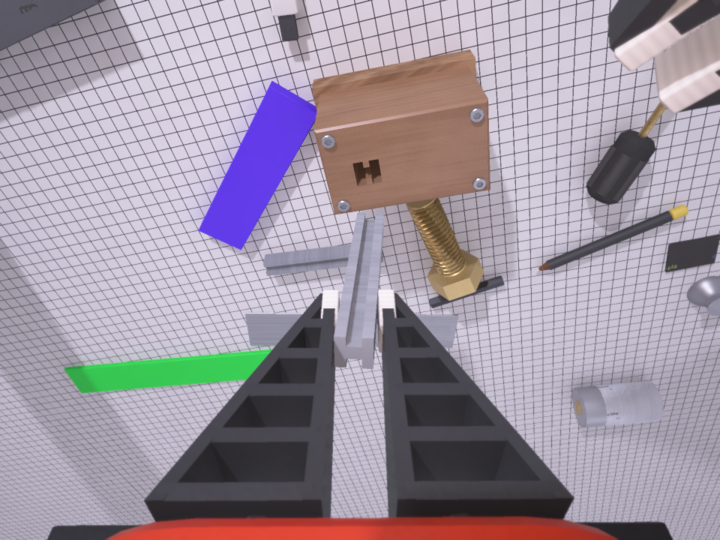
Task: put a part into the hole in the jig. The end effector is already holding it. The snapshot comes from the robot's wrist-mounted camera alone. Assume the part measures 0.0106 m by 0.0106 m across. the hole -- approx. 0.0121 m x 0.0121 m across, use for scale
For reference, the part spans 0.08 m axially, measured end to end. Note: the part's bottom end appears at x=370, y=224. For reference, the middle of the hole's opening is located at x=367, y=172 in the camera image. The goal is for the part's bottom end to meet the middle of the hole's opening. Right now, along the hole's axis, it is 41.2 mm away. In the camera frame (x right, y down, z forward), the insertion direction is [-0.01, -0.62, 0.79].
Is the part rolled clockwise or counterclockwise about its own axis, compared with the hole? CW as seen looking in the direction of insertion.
Clockwise
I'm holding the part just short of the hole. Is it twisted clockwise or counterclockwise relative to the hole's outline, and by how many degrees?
Clockwise, 10.3 degrees.
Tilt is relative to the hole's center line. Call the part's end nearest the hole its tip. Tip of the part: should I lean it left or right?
Left.
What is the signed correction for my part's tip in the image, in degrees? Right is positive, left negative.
-4.2°
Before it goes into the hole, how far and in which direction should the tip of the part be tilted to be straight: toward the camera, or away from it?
7.5° toward the camera
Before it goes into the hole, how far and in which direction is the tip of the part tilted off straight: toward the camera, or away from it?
7.5° away from the camera
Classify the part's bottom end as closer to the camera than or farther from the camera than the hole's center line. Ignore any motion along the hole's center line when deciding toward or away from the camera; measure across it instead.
Farther
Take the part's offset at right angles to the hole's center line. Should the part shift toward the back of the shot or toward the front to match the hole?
Toward the front
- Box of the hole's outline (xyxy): [353, 159, 382, 185]
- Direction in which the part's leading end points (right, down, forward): [0.07, -0.51, 0.86]
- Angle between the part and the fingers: 8.6 degrees
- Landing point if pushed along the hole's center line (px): x=368, y=176
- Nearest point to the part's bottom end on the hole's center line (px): x=369, y=220
